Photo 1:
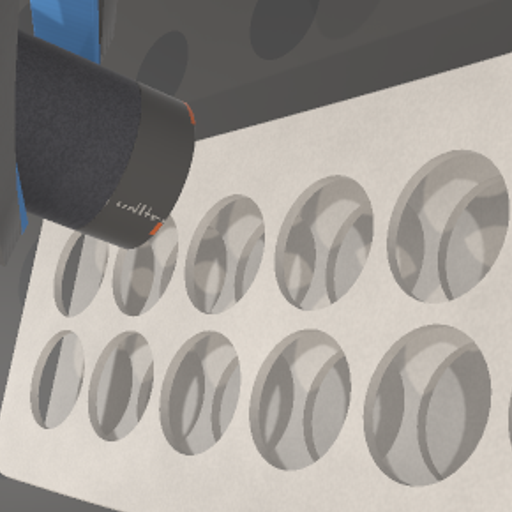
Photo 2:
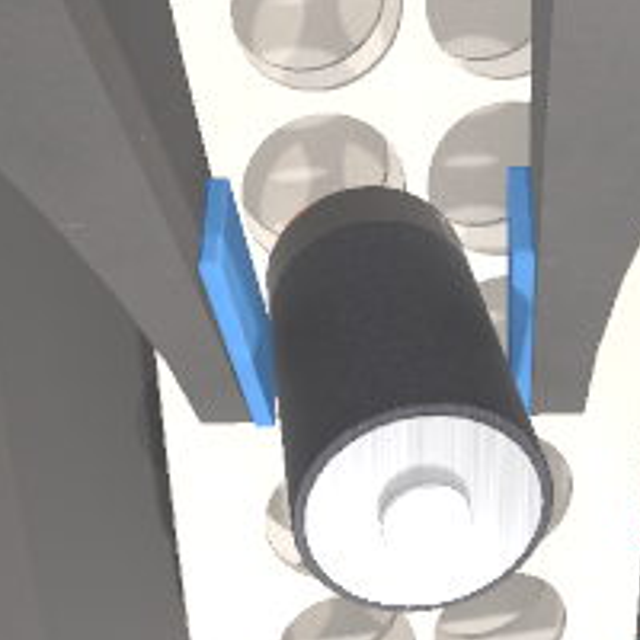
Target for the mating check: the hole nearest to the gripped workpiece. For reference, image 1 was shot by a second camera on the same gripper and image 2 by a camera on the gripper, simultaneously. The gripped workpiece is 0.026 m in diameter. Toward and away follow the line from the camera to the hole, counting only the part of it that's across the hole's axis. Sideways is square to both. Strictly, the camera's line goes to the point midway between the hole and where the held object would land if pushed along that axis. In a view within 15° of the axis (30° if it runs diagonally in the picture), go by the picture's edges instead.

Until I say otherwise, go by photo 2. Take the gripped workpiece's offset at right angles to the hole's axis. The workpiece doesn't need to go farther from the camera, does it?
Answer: Yes, it does.
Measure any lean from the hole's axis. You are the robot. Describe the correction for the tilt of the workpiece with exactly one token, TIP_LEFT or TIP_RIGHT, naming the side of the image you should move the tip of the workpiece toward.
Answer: TIP_LEFT
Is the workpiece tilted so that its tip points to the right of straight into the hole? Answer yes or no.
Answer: yes
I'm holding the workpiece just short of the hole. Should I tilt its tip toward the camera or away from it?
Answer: Away from the camera.
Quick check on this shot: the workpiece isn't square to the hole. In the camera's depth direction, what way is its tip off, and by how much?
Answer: Toward the camera, 5°
